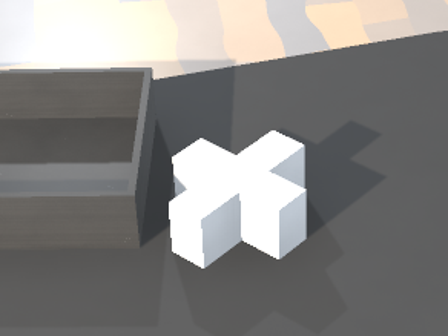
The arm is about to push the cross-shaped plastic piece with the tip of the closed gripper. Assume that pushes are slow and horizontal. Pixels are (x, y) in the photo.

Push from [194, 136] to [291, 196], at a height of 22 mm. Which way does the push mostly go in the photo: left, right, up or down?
right

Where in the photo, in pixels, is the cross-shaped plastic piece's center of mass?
[239, 197]

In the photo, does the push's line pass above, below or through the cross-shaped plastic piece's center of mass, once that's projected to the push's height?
Above it

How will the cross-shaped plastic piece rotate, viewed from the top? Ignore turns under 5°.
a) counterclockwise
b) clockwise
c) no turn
b
